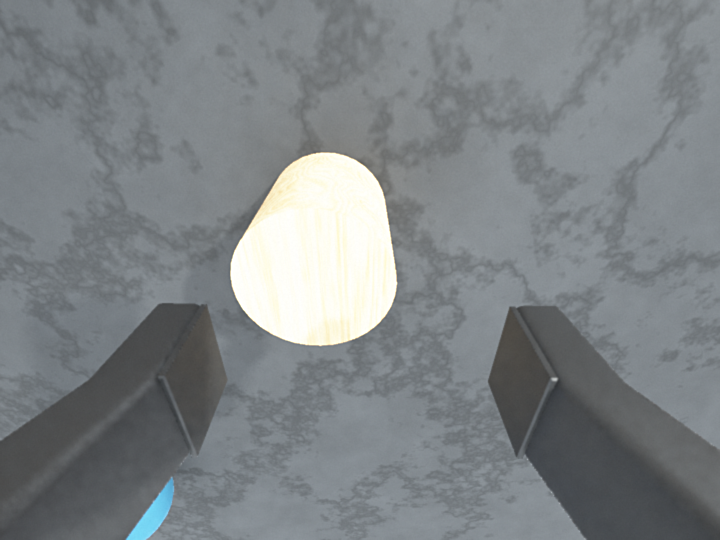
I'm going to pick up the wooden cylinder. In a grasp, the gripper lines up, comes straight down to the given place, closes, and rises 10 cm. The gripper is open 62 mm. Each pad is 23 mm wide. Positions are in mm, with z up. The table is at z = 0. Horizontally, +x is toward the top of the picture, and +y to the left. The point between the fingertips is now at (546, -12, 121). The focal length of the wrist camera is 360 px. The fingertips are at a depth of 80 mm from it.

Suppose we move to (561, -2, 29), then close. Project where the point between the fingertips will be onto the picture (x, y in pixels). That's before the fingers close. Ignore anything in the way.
(332, 160)

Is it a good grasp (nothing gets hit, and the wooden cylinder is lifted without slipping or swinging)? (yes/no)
no
